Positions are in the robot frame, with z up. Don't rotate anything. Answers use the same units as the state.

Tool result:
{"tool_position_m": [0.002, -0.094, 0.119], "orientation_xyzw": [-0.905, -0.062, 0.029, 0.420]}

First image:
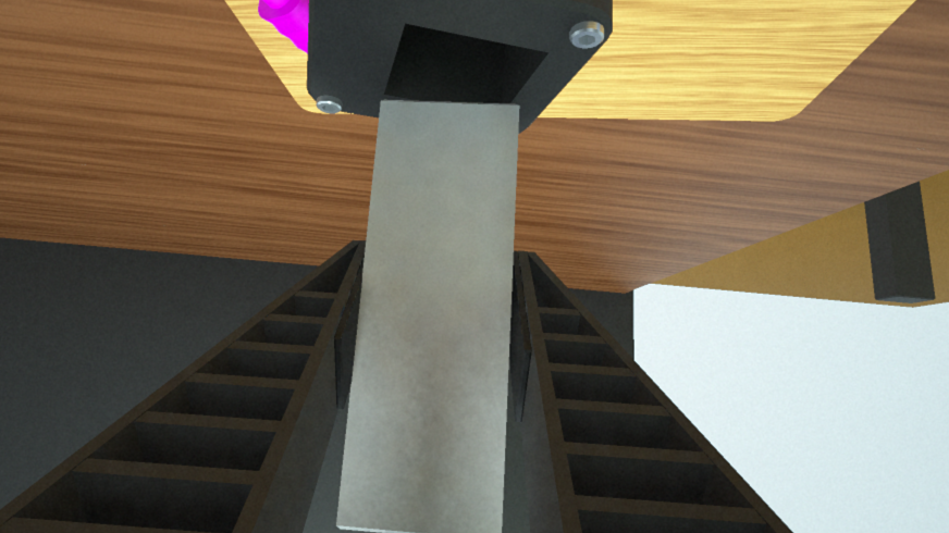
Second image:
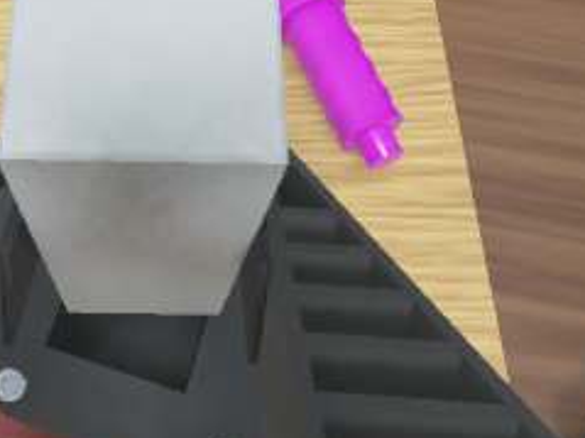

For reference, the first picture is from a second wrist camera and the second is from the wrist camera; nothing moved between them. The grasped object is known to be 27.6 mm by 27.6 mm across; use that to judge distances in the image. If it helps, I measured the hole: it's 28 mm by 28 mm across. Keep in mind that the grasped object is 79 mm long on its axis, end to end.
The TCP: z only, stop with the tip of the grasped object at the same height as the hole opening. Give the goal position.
[0.002, -0.094, 0.111]

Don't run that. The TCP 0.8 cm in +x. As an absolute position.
[0.010, -0.094, 0.119]

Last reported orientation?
[-0.905, -0.062, 0.029, 0.420]
